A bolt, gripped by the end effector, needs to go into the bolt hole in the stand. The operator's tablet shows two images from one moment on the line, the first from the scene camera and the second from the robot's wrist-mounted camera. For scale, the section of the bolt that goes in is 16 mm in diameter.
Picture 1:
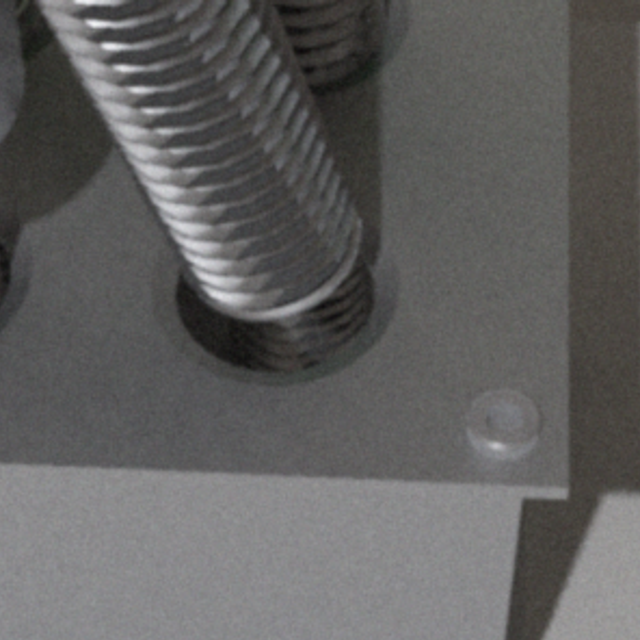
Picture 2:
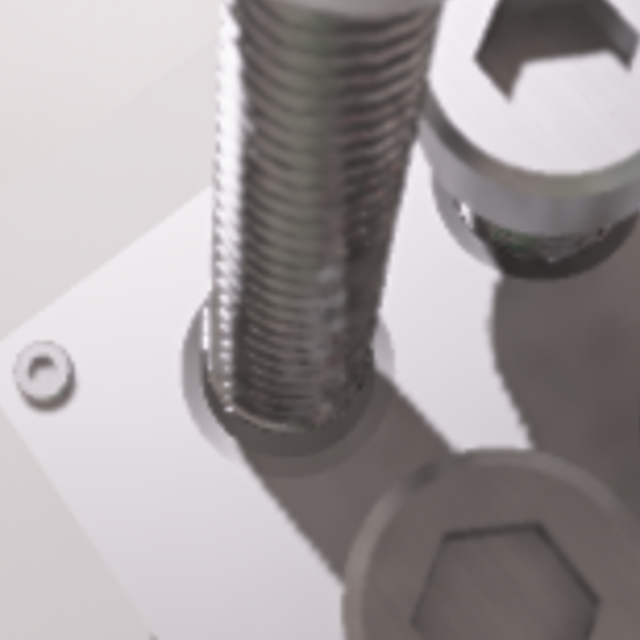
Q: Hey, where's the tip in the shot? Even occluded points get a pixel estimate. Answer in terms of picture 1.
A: (273, 245)
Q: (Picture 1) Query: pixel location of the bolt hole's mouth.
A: (275, 284)
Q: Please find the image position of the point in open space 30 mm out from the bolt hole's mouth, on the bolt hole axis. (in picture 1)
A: (268, 46)
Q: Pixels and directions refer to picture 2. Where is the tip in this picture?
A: (285, 358)
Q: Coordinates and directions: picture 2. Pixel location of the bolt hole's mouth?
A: (286, 366)
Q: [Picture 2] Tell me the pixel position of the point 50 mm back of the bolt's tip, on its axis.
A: (321, 89)
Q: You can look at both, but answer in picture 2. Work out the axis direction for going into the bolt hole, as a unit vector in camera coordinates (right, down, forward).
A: [0.14, 0.40, 0.91]
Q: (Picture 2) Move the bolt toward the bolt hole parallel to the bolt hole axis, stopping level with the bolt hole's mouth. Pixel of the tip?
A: (289, 368)
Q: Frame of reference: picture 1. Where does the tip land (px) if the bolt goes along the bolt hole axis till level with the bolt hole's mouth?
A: (274, 281)
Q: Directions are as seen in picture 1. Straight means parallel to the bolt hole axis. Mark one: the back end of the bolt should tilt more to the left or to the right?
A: right
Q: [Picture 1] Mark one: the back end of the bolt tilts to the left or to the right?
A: left
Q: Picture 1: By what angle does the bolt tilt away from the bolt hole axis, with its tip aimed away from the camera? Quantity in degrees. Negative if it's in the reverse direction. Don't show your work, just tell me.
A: 4.5
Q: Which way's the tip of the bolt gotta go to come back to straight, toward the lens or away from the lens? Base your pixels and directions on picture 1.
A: Toward
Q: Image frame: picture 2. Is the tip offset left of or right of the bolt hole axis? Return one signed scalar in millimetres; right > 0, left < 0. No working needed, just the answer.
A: 0.2
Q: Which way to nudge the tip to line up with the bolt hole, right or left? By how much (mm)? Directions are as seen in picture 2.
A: Left, 0.2 mm
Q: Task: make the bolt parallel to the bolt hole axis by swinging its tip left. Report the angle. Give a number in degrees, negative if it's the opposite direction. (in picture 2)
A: -7.8
